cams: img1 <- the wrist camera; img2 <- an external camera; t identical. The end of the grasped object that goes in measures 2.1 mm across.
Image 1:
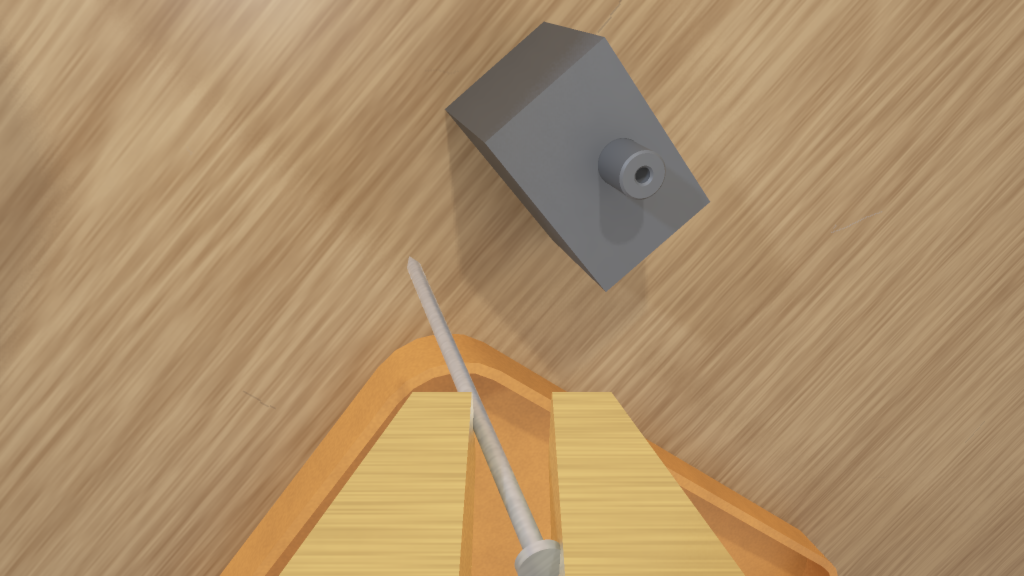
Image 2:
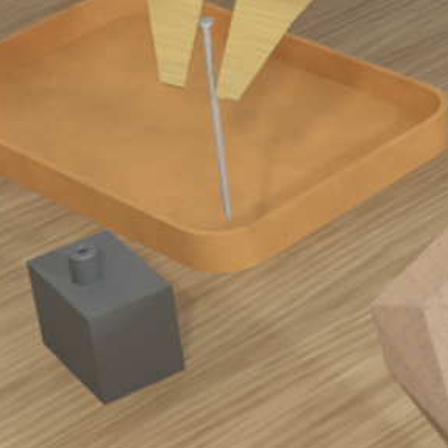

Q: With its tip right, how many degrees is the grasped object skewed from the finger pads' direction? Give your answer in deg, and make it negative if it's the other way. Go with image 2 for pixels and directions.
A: 18

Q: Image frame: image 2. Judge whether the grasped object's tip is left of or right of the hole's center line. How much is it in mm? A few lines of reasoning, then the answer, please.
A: Tip at (228, 222), hole at (82, 249)
Gap along the axis ≈ 2.2 mm
Pushed straight in, it lands at (229, 229)
Its miss has a component of 149.1 px right
Scale that way ≈ 3.67 px/mm
Offset = 149.1 / 3.67 = 40.6 mm
Answer: right, 40.6 mm

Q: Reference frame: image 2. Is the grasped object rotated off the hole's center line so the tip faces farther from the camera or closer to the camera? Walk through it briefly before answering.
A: If it were straight, the grasped object would be seen about 59° from end-on
It's seen about 65° from end-on
Its rear end leans 65 - 59 = 6° farther from the camera, so its tip points closer to the camera
Answer: closer

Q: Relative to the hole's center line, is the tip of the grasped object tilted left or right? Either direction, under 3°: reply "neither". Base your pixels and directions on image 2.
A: neither

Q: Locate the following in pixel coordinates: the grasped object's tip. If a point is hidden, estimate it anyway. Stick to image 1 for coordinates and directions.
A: (409, 257)

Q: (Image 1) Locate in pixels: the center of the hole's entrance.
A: (643, 176)

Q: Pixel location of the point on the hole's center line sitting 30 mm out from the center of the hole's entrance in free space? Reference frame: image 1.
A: (750, 238)

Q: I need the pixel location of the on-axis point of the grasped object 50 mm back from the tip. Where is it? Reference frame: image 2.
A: (208, 52)

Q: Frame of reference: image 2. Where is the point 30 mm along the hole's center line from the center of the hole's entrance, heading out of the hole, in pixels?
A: (64, 155)

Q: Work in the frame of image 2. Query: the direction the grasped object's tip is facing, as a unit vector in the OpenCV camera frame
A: [0.06, 0.88, 0.47]

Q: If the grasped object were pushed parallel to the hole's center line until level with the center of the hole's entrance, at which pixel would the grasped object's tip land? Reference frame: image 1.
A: (407, 252)

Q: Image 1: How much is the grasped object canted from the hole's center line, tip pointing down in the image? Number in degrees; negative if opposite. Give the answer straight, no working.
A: -6

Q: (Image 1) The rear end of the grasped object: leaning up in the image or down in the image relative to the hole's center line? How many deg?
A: down, 6°

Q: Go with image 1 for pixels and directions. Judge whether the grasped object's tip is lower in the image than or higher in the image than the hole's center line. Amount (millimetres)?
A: lower, 8.6 mm
